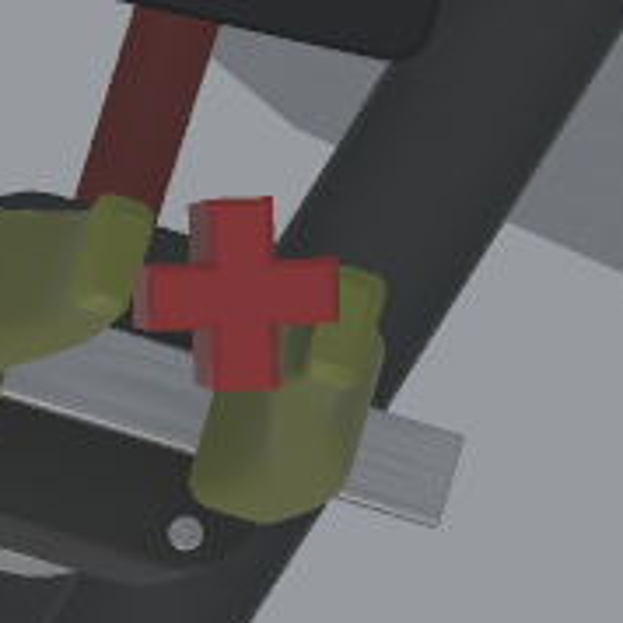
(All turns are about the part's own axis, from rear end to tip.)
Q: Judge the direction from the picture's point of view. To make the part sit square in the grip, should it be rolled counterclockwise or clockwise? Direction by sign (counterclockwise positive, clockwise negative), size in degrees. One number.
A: -19
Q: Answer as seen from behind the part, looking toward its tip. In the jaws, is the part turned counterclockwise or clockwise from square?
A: clockwise
